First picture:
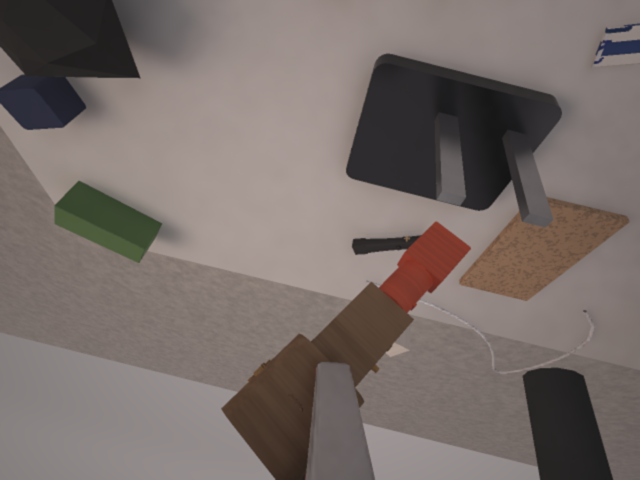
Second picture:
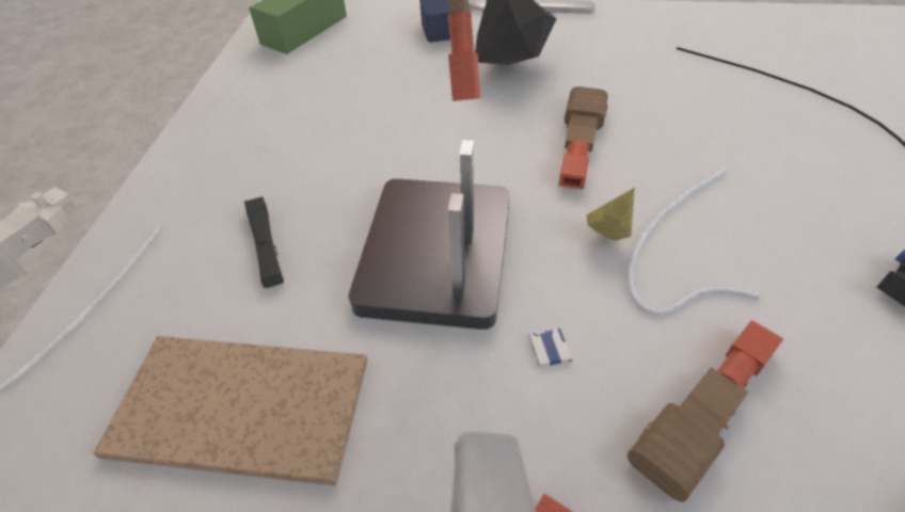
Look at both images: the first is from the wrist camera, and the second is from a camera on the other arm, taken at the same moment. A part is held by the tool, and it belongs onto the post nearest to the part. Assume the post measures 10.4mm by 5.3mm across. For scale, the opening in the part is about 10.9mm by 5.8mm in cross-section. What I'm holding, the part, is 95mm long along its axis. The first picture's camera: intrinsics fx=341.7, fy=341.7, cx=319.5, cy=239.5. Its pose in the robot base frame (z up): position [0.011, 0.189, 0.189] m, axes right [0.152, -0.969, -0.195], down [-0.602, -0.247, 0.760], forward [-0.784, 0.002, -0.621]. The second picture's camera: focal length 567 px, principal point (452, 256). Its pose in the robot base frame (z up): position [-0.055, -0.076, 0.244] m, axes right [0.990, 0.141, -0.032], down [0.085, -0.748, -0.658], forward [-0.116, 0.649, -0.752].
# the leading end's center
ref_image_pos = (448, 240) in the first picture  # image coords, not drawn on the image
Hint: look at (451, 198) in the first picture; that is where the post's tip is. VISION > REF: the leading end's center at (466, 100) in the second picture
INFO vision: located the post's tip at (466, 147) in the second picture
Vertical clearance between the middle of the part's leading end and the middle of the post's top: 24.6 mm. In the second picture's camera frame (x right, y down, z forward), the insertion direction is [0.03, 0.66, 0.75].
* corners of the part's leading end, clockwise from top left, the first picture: (436, 220), (472, 247), (459, 261), (426, 235)
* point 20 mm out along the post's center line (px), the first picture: (453, 233)
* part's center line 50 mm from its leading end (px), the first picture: (362, 332)
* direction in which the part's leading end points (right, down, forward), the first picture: [0.70, -0.59, 0.41]
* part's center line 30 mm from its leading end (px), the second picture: (461, 28)
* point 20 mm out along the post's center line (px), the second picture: (466, 111)
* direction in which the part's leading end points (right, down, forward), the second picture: [0.09, 0.96, 0.26]
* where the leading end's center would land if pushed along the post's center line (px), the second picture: (467, 144)
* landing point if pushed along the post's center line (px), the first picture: (445, 197)
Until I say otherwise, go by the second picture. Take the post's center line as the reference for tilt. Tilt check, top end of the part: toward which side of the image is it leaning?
Left
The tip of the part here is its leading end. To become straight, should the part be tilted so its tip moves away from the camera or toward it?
It should be tilted so its tip moves away from the camera.
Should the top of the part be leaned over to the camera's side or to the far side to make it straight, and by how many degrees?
To the camera's side, 33 degrees.
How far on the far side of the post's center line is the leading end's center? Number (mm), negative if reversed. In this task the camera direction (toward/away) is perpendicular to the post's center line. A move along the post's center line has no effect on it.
2
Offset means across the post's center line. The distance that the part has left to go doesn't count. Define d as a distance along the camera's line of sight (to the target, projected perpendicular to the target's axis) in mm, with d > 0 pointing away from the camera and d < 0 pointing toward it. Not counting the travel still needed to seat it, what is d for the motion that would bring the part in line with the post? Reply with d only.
-2
